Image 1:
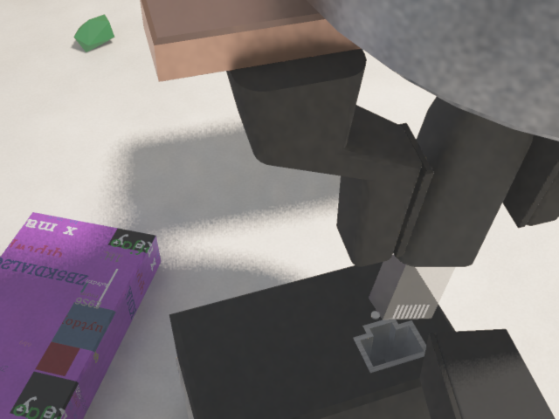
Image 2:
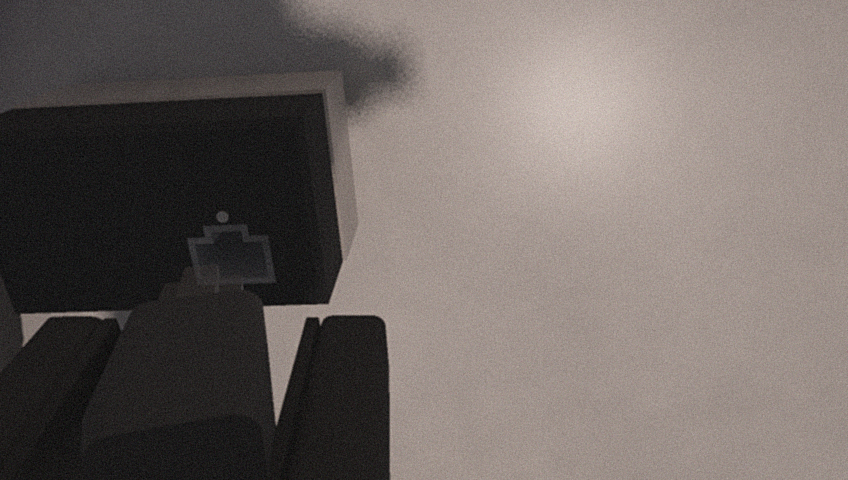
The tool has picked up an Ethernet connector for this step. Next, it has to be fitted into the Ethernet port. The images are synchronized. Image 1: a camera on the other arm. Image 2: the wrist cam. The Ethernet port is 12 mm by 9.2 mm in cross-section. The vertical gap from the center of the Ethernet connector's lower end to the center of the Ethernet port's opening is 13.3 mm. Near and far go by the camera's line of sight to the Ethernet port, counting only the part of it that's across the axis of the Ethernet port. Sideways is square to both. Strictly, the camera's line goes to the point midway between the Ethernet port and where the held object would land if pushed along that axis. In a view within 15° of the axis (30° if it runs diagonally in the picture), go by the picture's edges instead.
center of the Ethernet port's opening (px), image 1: x=391, y=345
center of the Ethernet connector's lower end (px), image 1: x=399, y=309
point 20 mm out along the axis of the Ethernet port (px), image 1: x=403, y=288
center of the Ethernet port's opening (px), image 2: x=232, y=260
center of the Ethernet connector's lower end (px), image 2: x=206, y=298
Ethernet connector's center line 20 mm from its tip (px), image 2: x=198, y=349
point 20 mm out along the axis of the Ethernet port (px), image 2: x=190, y=321
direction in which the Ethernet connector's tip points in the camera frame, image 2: [-0.27, -0.24, 0.93]
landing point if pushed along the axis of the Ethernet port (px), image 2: x=232, y=260
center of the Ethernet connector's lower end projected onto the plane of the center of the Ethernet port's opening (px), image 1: x=391, y=346
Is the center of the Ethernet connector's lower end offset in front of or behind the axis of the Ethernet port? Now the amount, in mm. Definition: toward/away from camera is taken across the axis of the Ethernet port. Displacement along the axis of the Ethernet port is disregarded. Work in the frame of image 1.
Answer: 0.0 mm
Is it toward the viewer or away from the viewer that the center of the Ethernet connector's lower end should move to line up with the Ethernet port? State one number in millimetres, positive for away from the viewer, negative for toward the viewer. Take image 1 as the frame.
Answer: 0.0
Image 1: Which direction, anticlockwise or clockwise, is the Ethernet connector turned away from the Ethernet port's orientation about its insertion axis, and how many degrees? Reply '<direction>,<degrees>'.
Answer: clockwise,1.8
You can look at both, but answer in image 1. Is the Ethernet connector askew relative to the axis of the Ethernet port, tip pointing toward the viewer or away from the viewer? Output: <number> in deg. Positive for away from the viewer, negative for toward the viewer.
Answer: -17.9
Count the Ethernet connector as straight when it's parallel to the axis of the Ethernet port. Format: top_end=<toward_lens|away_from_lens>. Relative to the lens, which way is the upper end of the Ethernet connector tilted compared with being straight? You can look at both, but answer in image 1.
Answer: top_end=away_from_lens
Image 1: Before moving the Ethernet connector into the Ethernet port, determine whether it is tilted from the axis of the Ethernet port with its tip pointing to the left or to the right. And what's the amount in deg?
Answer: 9.5° left
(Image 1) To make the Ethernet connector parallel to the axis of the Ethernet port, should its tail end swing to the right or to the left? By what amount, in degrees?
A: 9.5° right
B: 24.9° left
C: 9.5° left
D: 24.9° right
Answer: C
